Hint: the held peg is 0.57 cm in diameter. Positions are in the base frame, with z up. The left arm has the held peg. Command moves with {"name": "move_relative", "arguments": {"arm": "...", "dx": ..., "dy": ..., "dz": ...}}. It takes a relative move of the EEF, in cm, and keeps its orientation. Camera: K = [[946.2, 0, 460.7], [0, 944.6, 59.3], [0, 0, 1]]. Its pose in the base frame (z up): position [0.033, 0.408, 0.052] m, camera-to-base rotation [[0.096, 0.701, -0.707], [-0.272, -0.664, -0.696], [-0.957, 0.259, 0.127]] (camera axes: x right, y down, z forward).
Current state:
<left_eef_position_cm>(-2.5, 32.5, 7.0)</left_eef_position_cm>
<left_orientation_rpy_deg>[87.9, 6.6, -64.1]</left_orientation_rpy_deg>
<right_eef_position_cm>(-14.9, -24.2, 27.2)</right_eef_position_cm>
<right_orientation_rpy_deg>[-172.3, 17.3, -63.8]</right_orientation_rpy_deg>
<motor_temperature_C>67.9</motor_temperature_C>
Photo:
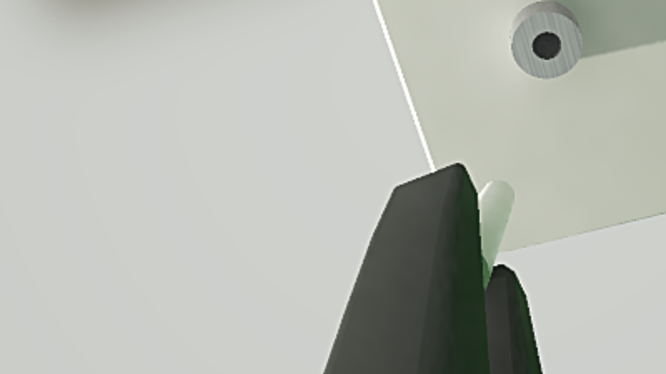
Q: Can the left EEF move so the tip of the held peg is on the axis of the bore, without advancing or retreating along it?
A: {"name": "move_relative", "arguments": {"arm": "left", "dx": -0.1, "dy": 0.2, "dz": -1.3}}
